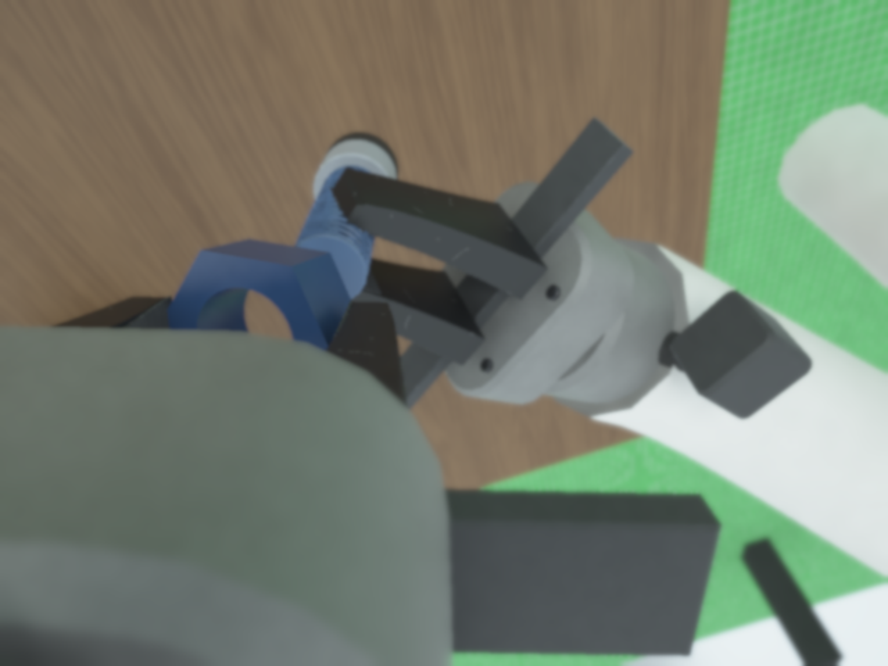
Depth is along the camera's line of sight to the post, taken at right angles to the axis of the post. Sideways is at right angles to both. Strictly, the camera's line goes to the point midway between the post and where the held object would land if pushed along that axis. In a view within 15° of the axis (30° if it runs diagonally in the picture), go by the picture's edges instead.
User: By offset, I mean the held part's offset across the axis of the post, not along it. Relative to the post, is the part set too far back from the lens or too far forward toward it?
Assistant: Too far back from the lens, 3 mm.
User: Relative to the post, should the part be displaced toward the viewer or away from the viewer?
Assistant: Toward the viewer
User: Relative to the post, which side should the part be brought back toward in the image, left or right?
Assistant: Right
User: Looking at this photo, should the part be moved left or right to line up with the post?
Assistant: It should be moved right.
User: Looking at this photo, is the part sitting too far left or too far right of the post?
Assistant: It's sitting too far left.
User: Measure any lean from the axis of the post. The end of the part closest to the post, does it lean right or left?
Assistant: It leans right.
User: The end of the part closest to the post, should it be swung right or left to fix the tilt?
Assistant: It should be swung left.
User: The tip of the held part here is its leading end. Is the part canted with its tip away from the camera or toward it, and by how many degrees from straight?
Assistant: Tip away from the camera, 10°
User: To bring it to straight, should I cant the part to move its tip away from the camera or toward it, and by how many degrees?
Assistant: Tip toward the camera, 10°
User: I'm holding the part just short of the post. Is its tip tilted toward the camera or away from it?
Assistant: Away from the camera.
